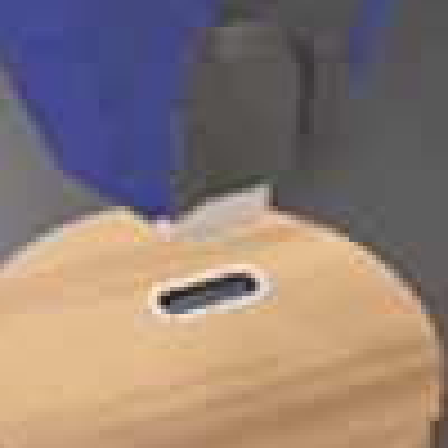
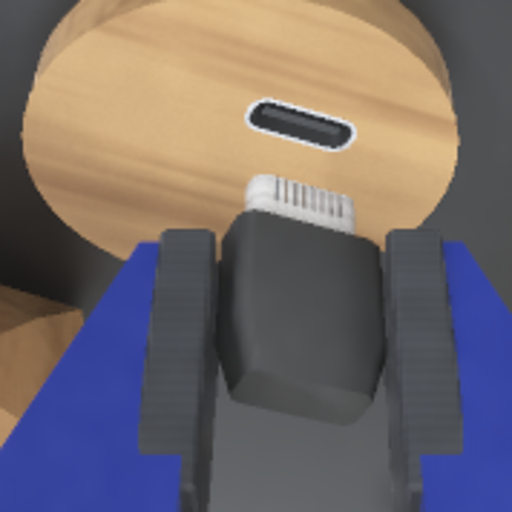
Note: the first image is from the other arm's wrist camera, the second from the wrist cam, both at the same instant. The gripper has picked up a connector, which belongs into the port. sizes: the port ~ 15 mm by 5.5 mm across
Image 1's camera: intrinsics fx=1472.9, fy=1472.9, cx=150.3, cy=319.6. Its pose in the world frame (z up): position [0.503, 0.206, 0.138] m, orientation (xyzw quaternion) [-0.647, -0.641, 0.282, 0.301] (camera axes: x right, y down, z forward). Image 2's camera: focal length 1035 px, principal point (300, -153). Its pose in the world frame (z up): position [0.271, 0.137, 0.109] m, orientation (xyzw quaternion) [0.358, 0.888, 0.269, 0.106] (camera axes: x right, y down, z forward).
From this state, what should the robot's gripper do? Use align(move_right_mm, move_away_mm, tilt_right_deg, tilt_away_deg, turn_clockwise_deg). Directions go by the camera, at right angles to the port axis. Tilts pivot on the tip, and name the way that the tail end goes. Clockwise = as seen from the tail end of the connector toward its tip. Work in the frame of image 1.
align(0.1, 0.1, 0, 0, 0)

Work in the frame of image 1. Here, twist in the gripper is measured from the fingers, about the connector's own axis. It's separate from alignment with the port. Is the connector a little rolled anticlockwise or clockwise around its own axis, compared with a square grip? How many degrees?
clockwise, 23°

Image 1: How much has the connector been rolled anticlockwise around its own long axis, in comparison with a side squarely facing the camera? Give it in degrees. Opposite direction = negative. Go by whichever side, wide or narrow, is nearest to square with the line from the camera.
28
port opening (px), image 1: (208, 292)
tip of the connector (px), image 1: (211, 223)
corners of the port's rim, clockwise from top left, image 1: (149, 293), (248, 267), (266, 291), (166, 318)
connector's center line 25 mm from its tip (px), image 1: (221, 57)
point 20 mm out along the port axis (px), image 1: (215, 172)
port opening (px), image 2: (301, 125)
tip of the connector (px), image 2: (300, 195)
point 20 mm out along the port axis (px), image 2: (301, 249)
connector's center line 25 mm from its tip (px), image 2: (301, 382)
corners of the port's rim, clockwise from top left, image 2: (259, 98), (357, 127), (341, 151), (244, 123)
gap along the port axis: 12 mm
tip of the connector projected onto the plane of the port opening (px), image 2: (300, 125)
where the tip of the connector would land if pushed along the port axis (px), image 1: (207, 292)

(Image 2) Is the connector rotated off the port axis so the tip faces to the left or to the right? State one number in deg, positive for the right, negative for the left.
0
